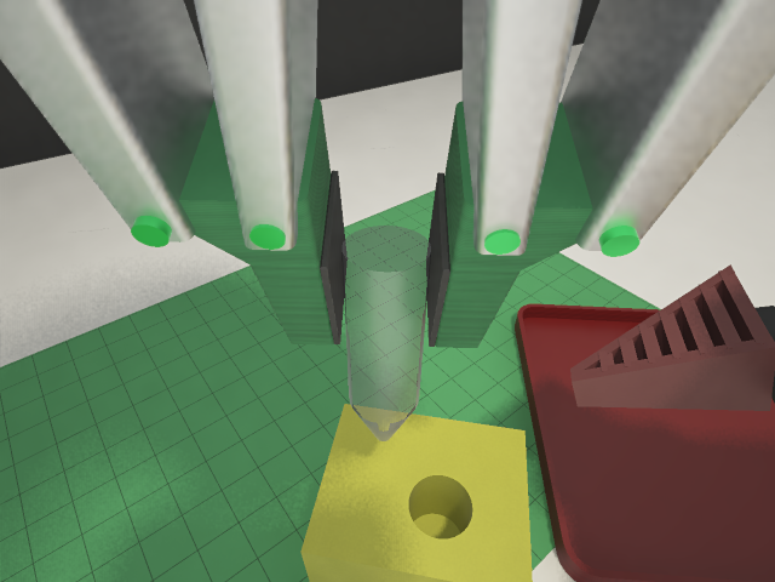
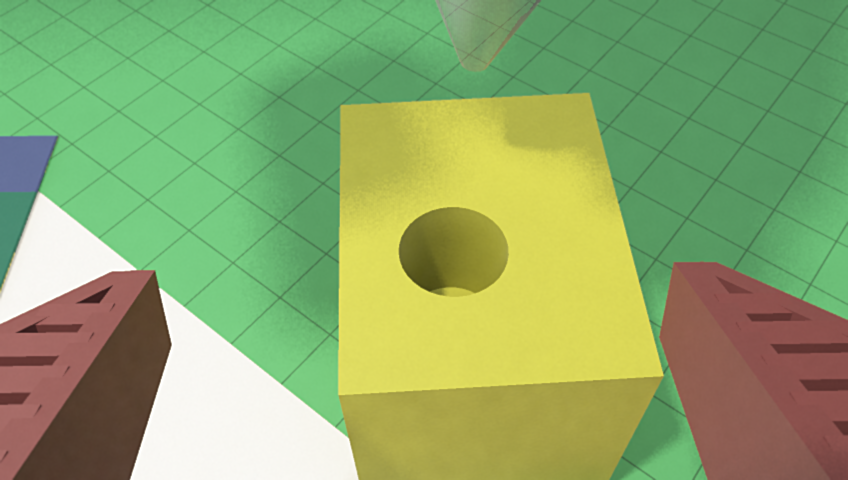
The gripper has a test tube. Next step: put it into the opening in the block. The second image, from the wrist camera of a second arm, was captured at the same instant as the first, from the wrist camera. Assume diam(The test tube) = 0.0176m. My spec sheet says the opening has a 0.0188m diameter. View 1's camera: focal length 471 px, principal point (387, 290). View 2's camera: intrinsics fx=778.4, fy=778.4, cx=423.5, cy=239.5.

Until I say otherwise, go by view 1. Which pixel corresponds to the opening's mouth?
(440, 505)
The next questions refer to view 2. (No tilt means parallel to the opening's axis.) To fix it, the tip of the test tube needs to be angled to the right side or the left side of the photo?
It needs to be angled to the right side.
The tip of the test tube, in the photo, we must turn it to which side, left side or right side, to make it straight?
right
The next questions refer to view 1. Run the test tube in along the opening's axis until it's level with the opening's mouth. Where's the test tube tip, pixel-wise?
(383, 481)
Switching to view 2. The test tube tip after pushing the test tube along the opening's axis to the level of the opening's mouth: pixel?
(468, 170)
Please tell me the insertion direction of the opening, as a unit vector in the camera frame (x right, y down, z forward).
[0.01, 0.59, 0.81]
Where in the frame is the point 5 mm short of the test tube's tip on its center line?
(478, 36)
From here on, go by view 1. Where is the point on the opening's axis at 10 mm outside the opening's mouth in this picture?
(443, 488)
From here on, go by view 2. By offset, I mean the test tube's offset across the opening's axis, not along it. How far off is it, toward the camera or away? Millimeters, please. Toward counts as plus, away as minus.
-18.1 mm
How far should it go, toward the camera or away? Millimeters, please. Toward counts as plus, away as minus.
+18.1 mm
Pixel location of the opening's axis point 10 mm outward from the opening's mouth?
(454, 213)
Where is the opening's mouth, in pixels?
(453, 250)
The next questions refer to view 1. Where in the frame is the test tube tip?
(383, 434)
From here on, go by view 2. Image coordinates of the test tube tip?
(474, 62)
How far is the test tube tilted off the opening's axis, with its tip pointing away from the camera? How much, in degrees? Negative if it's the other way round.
0
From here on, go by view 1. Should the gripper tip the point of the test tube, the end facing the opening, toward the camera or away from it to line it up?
Away from it
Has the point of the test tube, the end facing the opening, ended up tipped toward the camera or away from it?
Toward the camera
